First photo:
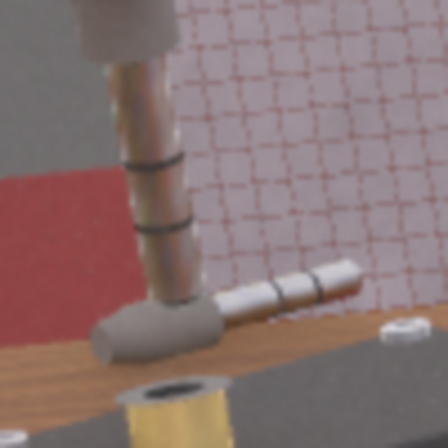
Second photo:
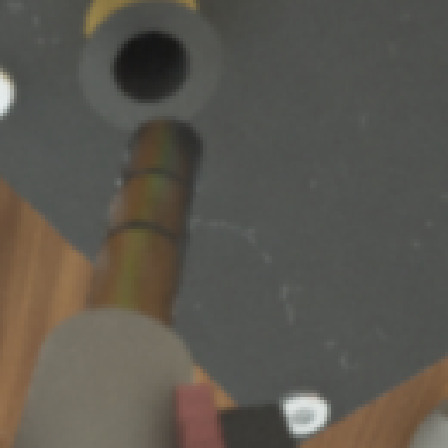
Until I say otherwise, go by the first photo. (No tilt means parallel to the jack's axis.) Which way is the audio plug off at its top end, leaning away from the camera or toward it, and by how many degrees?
Toward the camera, 12.9°

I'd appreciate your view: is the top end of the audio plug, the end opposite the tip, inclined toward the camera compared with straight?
Yes

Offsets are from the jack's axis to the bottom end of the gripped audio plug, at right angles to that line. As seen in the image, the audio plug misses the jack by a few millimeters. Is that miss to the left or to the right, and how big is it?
To the right, 2.2 mm

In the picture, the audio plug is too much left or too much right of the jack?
Too much right

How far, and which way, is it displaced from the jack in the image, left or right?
2.2 mm right
